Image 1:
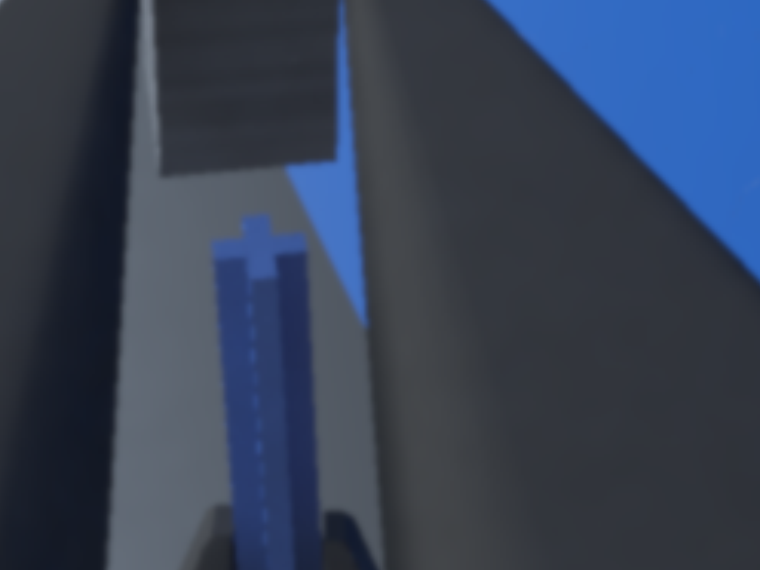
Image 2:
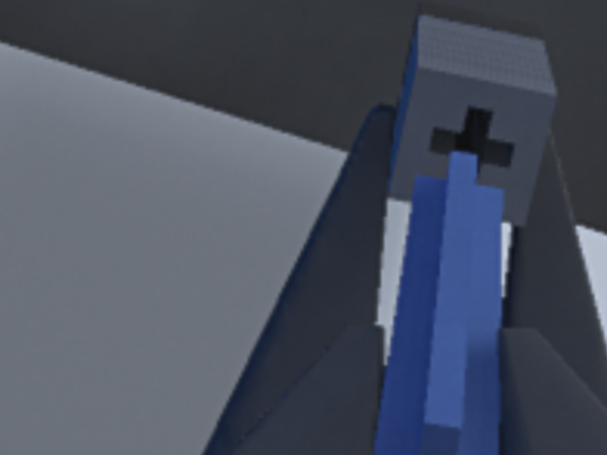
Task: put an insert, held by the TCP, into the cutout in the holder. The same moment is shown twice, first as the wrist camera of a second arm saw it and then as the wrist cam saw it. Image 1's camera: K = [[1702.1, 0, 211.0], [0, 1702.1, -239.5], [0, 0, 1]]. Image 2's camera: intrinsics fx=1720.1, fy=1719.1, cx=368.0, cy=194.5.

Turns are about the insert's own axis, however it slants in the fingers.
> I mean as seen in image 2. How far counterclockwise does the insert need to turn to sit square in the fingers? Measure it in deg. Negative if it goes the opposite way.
9
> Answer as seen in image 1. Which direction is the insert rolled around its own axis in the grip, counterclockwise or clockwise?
Counterclockwise
